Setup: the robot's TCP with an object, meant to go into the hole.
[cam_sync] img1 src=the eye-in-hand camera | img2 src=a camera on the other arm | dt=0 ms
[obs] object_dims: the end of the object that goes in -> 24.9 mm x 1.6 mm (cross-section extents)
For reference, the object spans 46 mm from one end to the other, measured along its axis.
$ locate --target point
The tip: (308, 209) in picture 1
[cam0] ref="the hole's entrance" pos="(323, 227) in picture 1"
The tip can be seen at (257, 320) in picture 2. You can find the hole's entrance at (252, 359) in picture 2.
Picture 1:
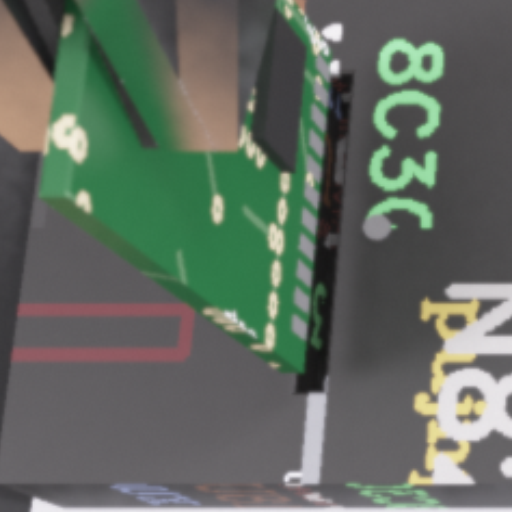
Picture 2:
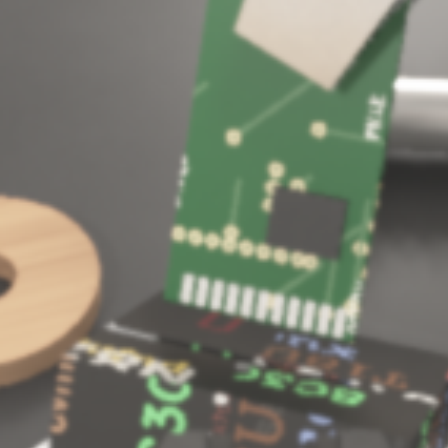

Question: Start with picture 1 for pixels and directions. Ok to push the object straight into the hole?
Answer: Yes. It's lined up and straight, so guide it straight in.
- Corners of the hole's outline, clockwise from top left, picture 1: (323, 72), (351, 72), (323, 391), (293, 391)
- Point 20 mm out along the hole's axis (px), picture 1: (246, 148)
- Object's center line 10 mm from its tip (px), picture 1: (270, 169)
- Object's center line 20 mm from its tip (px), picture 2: (281, 165)
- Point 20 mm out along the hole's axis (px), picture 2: (276, 206)
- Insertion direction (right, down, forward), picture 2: [-0.15, 0.98, 0.11]
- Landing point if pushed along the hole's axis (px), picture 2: (251, 360)
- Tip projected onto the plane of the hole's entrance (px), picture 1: (326, 228)
